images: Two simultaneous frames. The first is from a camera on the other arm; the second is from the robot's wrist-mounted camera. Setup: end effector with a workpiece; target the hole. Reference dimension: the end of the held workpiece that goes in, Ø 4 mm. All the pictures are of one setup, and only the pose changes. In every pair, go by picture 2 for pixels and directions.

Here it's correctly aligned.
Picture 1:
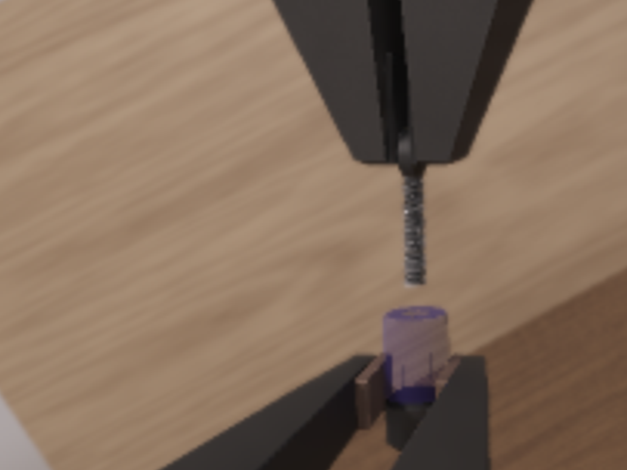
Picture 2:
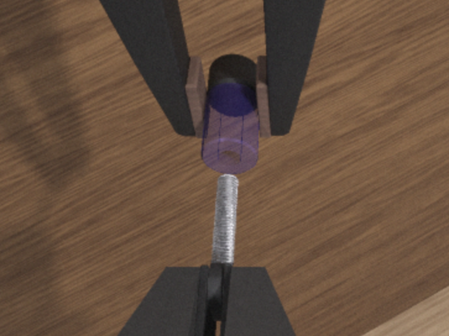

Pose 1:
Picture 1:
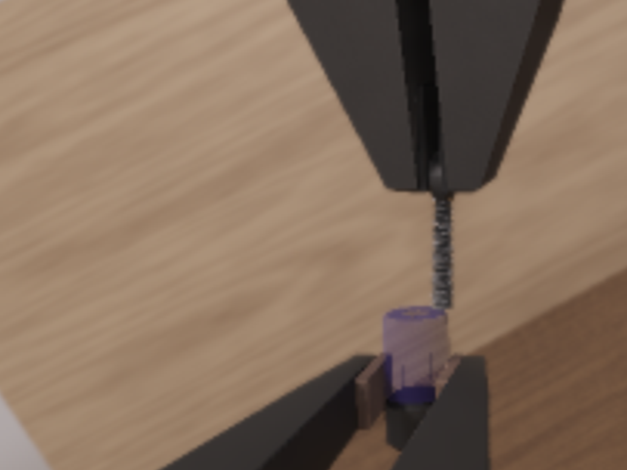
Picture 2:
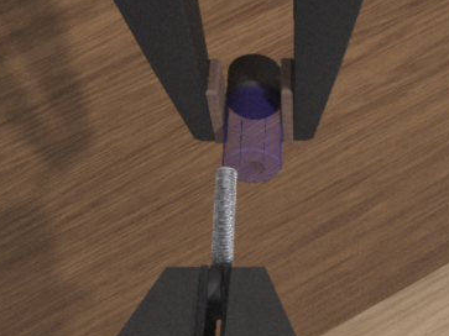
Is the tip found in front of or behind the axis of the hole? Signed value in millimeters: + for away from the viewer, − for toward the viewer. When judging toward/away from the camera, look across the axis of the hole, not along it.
0.6
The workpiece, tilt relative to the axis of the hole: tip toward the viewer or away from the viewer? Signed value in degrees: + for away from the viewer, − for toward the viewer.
-5
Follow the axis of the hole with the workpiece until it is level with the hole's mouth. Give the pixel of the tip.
x=226, y=167
